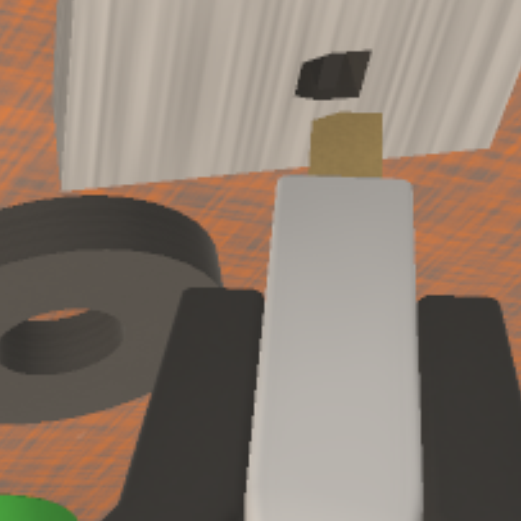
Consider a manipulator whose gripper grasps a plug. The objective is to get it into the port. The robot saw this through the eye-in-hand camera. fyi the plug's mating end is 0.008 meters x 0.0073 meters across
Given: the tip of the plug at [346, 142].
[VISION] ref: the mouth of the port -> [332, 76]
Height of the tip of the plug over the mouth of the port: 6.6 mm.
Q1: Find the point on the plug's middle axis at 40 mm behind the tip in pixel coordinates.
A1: [335, 452]

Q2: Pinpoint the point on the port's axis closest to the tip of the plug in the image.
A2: [345, 127]

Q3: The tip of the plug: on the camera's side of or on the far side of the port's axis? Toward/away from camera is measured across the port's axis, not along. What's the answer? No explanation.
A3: far side

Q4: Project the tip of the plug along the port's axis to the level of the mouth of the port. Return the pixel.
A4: [332, 91]

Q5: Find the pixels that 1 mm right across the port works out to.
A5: 9.3

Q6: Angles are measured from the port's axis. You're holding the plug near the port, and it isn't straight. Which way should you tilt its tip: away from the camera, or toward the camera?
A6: toward

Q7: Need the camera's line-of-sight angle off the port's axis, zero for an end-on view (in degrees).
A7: 55.1 deg

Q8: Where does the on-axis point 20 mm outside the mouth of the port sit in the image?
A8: [376, 241]

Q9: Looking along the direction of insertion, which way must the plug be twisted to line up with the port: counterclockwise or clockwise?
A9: clockwise

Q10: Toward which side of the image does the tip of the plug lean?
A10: Right
